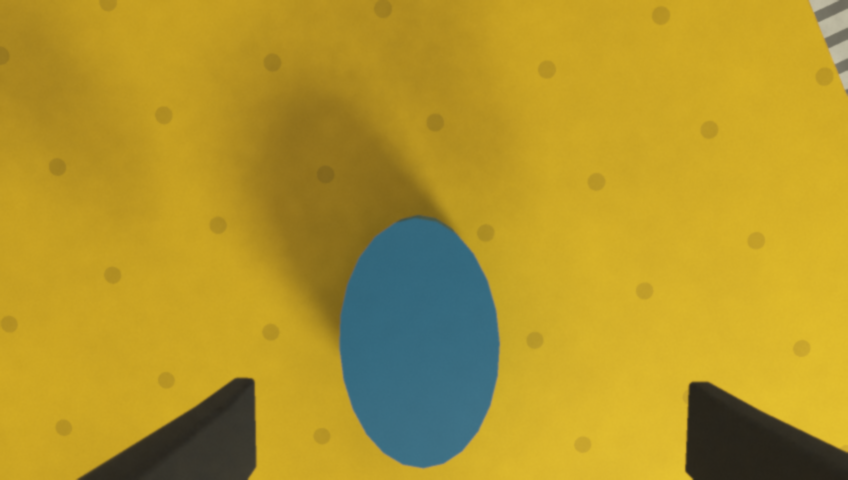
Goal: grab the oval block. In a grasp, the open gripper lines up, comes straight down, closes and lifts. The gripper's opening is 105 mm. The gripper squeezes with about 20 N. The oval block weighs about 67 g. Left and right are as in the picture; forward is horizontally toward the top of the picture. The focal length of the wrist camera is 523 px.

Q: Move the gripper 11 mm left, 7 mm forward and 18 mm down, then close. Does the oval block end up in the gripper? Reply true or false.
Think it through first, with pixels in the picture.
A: Open fingertips: (236, 371) and (614, 374)
Their height above the table: 28 mm
Way in: clear.
The fingers overlap it by 4 mm from their tips.
Width at the pads: 42 mm
Once gripped, the pads press on it head-on.
Weight: about 67 g
Center of mass: (420, 330), 9 mm horizontally from the middle of where it's gripped
The pads can hold that.
Answer: true
